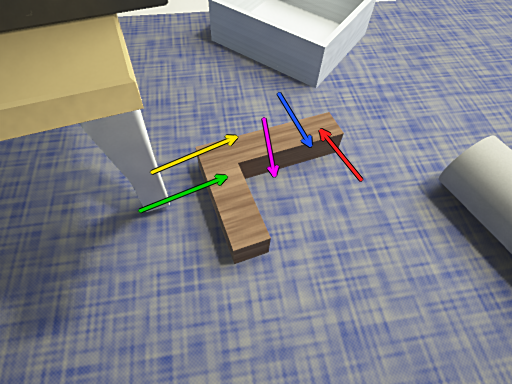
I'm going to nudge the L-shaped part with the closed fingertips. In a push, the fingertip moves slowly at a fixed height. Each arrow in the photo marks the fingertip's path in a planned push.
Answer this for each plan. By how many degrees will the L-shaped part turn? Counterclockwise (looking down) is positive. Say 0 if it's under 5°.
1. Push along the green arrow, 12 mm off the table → 0
